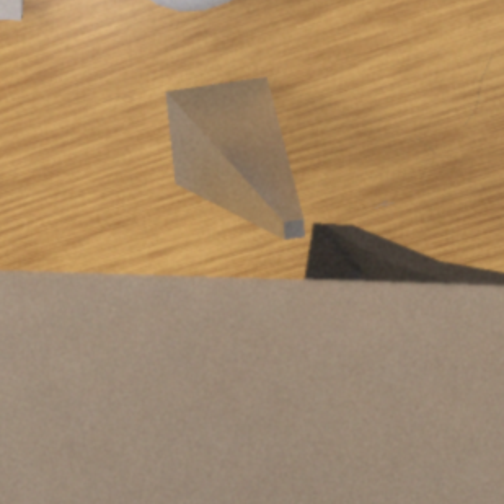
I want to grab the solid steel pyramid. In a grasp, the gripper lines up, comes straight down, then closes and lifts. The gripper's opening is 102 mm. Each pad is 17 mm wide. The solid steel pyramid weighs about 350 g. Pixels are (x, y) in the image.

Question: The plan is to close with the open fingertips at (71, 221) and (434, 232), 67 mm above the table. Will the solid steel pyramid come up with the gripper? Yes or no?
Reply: Yes
